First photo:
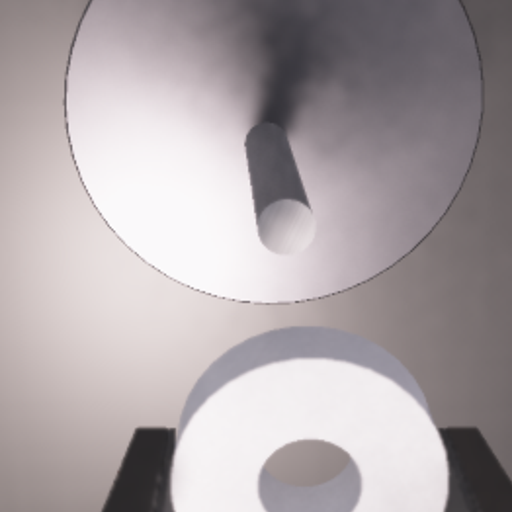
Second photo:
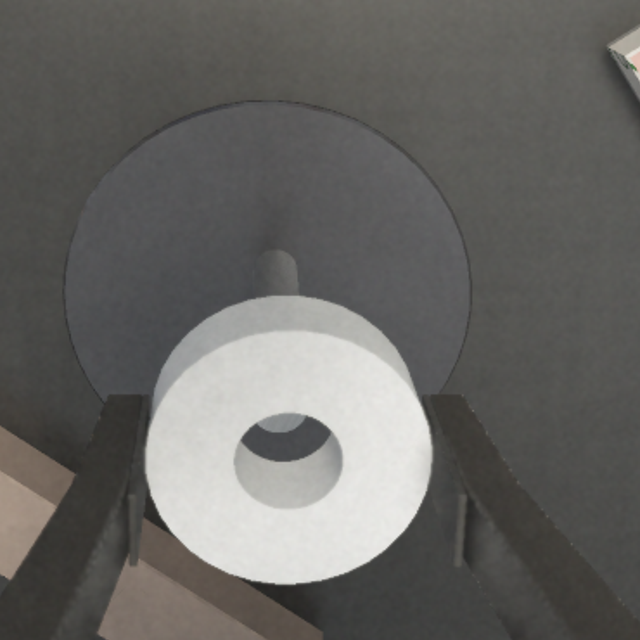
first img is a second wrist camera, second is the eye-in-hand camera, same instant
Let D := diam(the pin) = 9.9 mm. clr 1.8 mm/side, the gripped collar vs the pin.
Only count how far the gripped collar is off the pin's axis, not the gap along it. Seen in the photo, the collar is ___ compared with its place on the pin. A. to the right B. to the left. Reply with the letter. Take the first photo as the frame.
B

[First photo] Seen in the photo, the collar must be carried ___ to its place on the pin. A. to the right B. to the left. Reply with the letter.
A

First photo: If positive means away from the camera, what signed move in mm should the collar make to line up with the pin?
-19.0 mm

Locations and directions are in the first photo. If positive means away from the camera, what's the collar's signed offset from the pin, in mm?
+19.0 mm

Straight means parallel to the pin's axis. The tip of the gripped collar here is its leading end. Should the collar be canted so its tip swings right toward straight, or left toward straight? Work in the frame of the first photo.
Left
